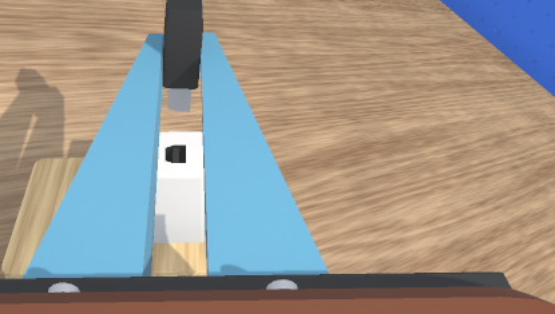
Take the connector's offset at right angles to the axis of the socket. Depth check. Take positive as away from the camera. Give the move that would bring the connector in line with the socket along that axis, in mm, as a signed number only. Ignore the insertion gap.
+4
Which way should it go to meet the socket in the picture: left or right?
Left
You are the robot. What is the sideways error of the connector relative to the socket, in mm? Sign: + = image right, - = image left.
+2 mm
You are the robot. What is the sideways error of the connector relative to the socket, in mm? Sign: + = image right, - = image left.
+2 mm
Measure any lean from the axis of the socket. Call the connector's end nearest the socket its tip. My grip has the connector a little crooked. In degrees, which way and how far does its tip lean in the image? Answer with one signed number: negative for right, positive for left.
4°
